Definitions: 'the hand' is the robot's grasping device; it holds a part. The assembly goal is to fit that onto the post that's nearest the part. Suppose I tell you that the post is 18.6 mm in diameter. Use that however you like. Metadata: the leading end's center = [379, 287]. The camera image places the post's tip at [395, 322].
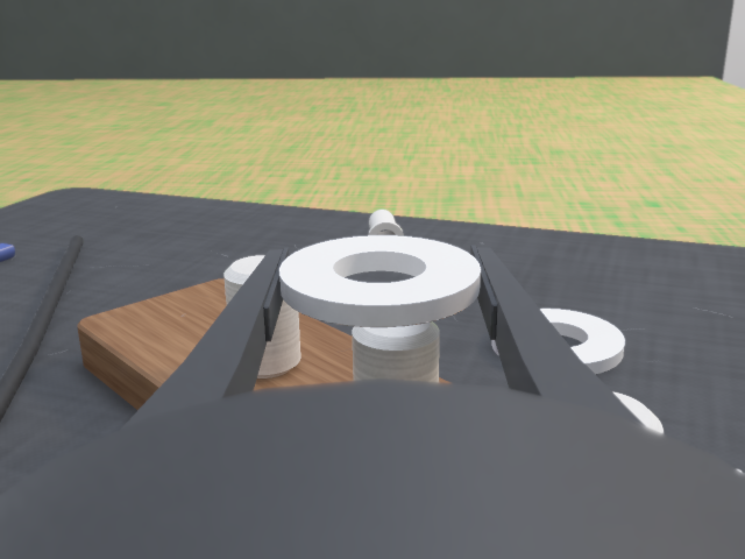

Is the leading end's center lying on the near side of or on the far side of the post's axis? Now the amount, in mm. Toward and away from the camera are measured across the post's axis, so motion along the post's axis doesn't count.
0.8 mm to the far side
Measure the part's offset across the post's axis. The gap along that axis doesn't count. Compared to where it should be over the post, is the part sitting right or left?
left
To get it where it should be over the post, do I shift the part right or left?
right
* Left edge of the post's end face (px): [361, 322]
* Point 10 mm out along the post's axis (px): [395, 278]
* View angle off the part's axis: 68°
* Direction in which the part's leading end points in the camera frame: [0.02, 0.93, 0.35]
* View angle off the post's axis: 66°
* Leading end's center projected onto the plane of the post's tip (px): [380, 320]
